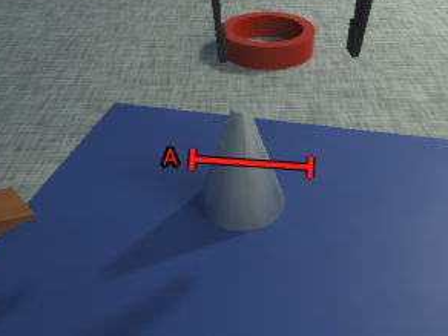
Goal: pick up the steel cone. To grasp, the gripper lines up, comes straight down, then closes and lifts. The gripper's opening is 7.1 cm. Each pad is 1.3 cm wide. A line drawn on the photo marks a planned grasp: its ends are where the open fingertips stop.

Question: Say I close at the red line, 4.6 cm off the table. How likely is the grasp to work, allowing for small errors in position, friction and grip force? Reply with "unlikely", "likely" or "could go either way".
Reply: unlikely
